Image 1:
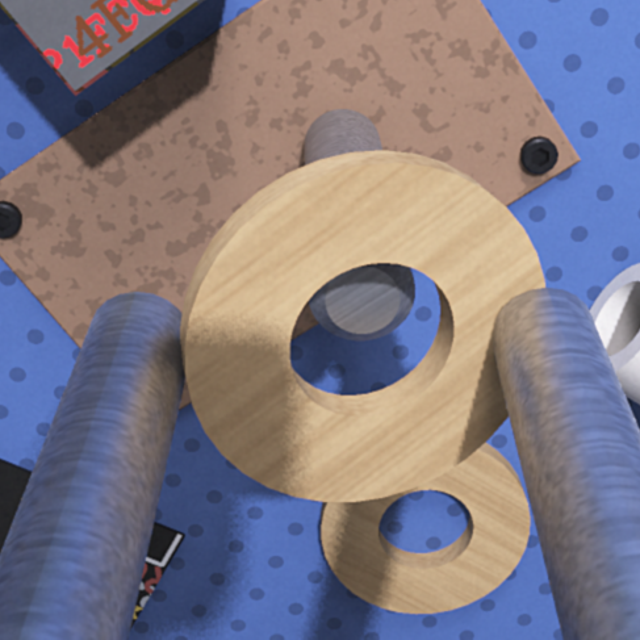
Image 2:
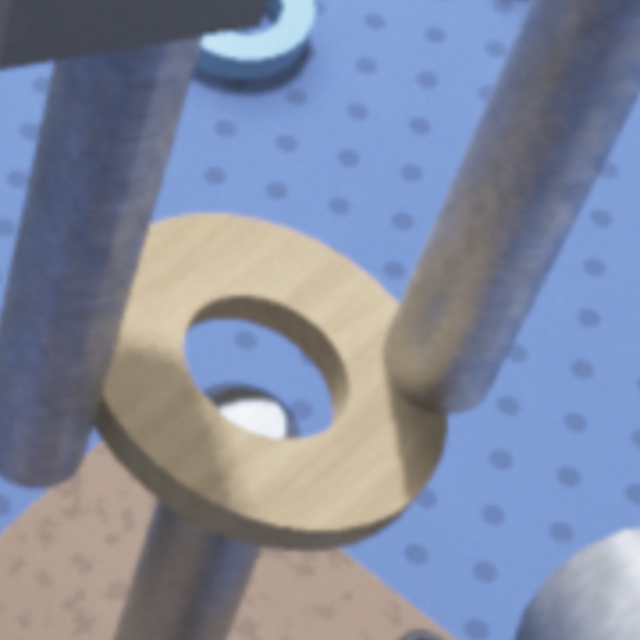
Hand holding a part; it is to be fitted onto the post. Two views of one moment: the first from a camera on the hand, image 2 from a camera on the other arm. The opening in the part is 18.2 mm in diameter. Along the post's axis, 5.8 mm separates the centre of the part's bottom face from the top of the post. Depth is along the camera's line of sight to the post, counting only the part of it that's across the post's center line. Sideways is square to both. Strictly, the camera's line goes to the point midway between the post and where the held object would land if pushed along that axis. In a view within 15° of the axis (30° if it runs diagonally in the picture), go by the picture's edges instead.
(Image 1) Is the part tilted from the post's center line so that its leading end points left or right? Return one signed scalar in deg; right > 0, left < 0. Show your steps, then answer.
Leading end at [361, 322]
10 mm back along its center line: [389, 367]
If it were straight, that would be at [367, 369]
The difference has a component of 21.3 px right
At about 9.93 px/mm, that's 21.3 / 9.93 = 2.1 mm
Its rear end leans asin(2.1 / 10) = 12° that way, so its leading end points left
So: -12
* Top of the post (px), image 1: [362, 300]
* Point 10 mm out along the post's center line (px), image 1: [368, 343]
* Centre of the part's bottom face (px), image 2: [250, 390]
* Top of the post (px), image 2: [244, 421]
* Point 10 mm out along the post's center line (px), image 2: [262, 369]
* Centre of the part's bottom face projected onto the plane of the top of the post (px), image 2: [239, 420]
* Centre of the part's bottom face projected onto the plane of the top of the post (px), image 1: [358, 298]
